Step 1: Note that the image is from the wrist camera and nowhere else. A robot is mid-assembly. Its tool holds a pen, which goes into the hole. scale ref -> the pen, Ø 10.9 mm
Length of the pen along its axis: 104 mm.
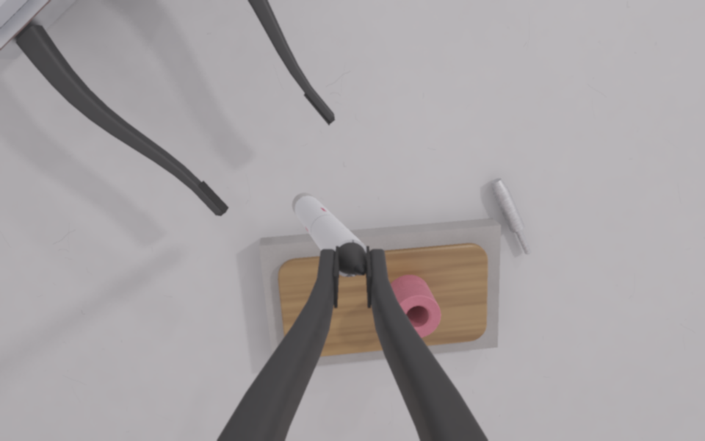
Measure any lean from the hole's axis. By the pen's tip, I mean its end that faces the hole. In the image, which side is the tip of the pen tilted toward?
Left
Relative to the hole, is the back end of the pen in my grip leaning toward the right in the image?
Yes
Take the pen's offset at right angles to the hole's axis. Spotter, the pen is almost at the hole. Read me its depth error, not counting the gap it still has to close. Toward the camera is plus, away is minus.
+82 mm
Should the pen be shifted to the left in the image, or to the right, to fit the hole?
It should be shifted to the right.
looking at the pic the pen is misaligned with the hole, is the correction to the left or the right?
to the right
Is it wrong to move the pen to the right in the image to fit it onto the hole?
No
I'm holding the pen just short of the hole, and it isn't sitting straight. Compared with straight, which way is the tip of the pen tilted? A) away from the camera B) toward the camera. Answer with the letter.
A
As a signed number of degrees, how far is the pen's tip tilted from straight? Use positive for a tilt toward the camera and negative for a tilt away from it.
-3.2°
